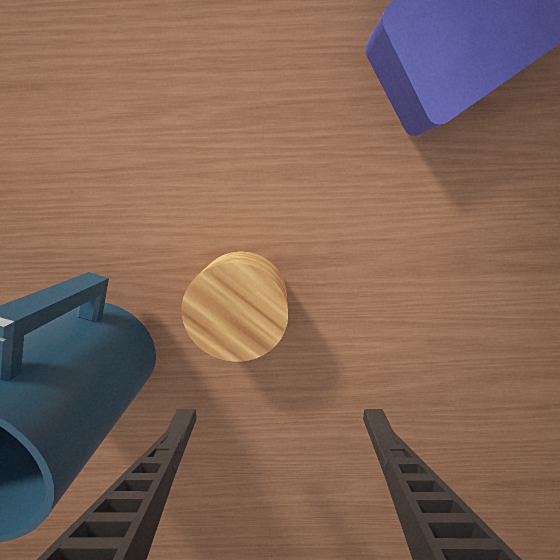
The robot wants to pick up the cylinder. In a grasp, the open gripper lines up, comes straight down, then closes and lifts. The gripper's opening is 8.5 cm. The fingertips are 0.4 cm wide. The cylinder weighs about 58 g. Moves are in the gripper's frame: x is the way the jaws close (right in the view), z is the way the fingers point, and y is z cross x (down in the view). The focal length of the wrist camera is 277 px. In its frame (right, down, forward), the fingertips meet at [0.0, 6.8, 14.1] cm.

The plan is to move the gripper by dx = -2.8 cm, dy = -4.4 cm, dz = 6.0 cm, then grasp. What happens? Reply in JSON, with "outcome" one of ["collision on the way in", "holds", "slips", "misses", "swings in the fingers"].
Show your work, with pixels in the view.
Open fingertips: [175, 293] and [301, 293]
Their height above the table: 0.2 cm
Way in: clear.
The fingers overlap it by 3.2 cm from their tips.
Width at the pads: 5.9 cm
Once gripped, the pads press on it head-on.
Weight: about 58 g
Center of mass: [239, 304], 0.2 cm horizontally from the middle of where it's gripped
The pads can hold that.
Answer: {"outcome": "holds"}

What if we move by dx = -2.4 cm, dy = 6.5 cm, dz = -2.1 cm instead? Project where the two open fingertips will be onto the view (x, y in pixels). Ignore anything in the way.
[147, 551] and [316, 551]

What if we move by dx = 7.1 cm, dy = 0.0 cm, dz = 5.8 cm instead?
[320, 353] and [440, 354]

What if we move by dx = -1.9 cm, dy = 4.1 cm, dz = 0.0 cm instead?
[168, 475] and [323, 475]
